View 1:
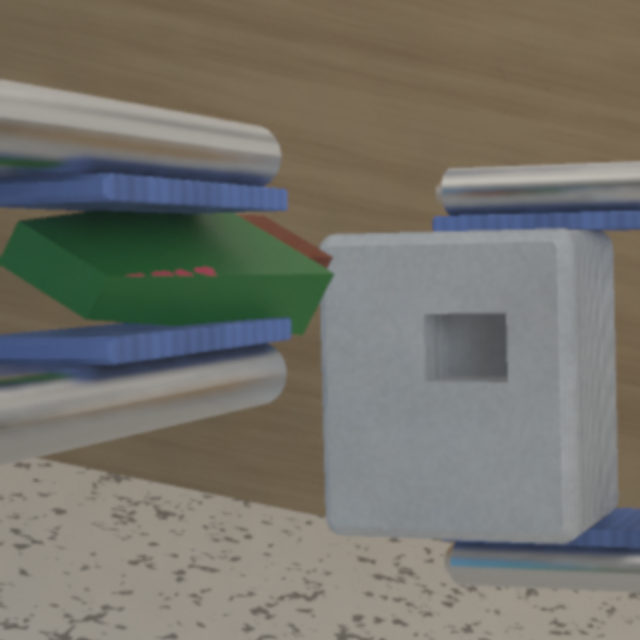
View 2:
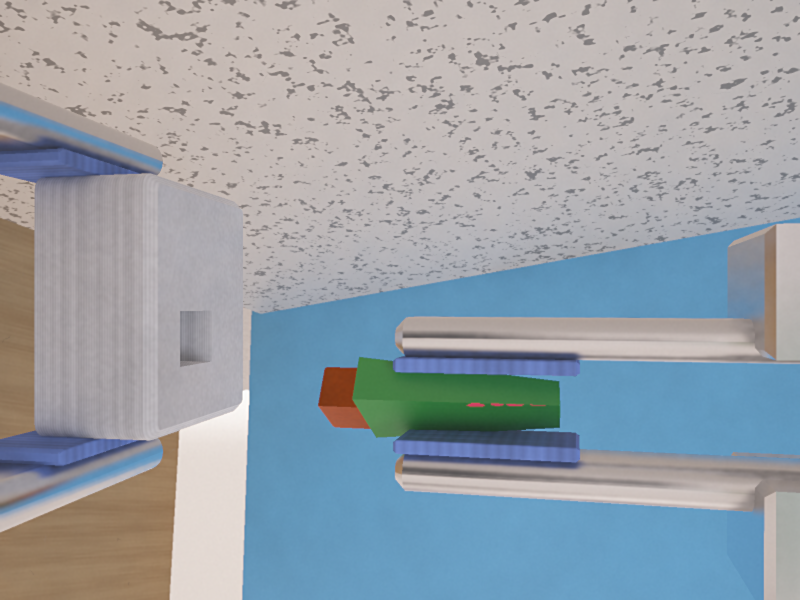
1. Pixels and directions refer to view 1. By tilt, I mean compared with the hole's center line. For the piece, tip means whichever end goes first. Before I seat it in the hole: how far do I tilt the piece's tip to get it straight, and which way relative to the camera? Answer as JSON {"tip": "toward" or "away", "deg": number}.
{"tip": "toward", "deg": 2.4}
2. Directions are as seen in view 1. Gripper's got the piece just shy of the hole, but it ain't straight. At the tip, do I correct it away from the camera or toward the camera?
Toward
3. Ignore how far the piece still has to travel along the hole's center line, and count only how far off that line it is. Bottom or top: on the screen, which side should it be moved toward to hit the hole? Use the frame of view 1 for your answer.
bottom
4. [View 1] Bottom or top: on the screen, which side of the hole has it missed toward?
top
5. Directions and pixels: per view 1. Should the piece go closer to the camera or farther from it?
Closer
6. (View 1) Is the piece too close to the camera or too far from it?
Too far
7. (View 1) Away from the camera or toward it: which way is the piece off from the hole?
away
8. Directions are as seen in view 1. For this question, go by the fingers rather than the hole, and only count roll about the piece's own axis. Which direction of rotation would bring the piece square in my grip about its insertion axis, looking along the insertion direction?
Counterclockwise
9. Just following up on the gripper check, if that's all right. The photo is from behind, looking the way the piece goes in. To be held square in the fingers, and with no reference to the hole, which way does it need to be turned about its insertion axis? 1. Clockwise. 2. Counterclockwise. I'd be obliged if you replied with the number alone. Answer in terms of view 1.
2
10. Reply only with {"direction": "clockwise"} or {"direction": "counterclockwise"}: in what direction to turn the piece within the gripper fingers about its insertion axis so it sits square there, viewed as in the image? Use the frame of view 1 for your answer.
{"direction": "counterclockwise"}
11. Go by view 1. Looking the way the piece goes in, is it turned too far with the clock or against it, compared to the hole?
With it
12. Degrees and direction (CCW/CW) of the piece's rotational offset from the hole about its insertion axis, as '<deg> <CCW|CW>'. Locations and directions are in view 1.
30.3 CW
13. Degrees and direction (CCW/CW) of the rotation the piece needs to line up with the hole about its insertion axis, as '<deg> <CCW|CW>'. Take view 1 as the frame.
30.3 CCW
